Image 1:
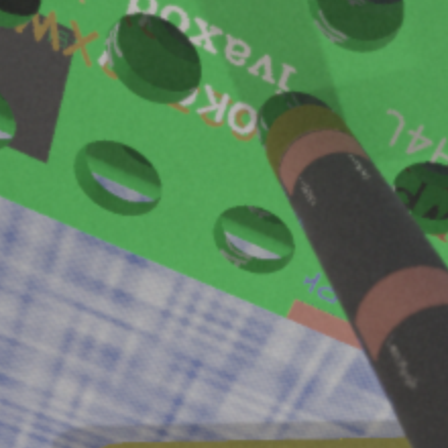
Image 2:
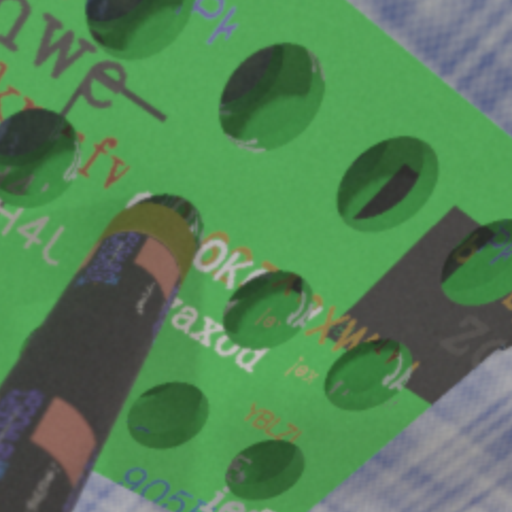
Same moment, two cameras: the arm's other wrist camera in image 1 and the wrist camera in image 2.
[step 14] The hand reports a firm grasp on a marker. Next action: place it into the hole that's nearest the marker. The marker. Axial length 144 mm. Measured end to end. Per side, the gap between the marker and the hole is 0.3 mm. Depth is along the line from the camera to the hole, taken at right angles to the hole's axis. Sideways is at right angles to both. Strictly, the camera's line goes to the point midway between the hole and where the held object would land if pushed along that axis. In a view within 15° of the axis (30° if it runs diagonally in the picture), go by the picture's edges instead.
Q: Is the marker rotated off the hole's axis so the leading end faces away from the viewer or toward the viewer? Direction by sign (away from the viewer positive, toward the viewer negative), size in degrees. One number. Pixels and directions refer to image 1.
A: 16

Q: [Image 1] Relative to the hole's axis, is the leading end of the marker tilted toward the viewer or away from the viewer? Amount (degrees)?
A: away, 16°

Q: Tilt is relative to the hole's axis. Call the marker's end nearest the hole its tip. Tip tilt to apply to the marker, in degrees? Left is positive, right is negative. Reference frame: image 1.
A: -20°
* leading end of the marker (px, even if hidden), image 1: (309, 145)
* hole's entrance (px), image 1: (300, 133)
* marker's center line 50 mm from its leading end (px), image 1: (376, 257)
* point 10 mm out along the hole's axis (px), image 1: (289, 154)
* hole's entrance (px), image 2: (156, 239)
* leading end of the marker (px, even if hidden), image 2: (148, 246)
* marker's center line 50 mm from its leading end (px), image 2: (74, 375)
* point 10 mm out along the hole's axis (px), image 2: (167, 261)
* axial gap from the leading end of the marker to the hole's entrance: 5 mm
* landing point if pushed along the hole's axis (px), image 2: (143, 237)
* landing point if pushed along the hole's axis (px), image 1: (313, 136)
